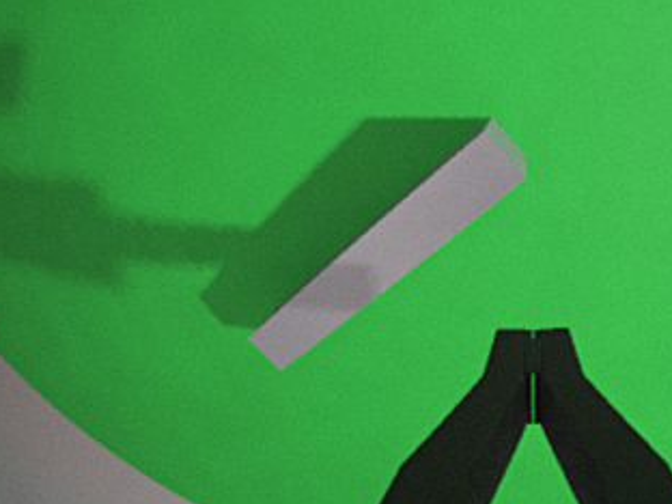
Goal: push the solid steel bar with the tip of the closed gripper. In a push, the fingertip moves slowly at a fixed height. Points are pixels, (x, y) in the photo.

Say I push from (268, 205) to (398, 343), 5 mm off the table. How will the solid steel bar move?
It slides, and turns counterclockwise by about 45° (seen from above).
